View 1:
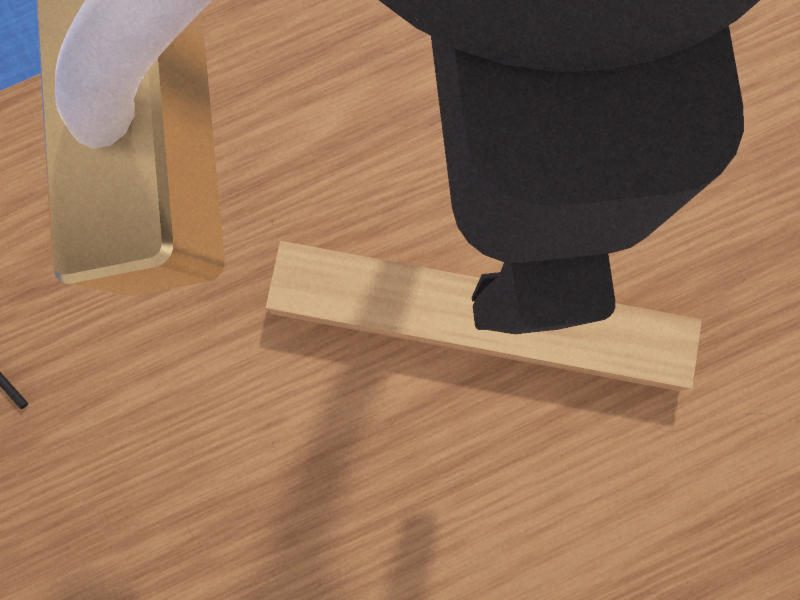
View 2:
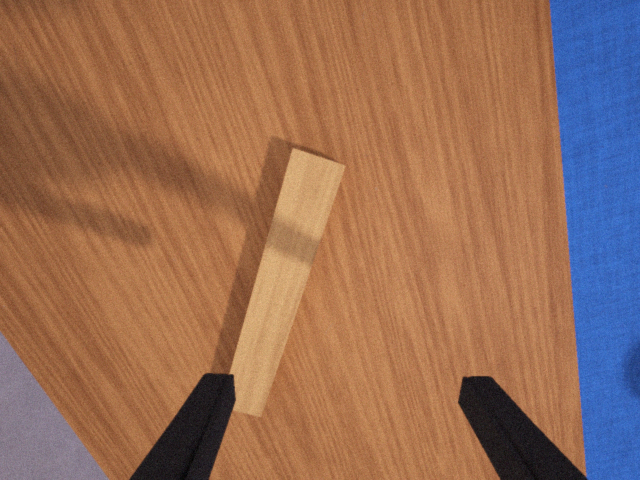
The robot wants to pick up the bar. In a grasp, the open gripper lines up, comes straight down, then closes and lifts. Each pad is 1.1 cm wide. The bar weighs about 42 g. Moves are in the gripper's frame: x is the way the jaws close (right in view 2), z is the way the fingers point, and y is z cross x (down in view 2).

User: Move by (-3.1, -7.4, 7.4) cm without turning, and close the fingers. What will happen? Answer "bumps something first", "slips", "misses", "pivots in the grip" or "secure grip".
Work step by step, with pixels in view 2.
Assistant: Open fingertips: (204, 154) and (352, 156)
Their height above the table: 0.7 cm
Way in: clear.
The fingers overlap it by 0.9 cm from their tips.
Width at the pads: 2.7 cm
Once gripped, the pads press on it about 5° from head-on.
Weight: about 42 g
Center of mass: (276, 295), 8.0 cm horizontally from the middle of where it's gripped
The pads can hold that.
Answer: secure grip
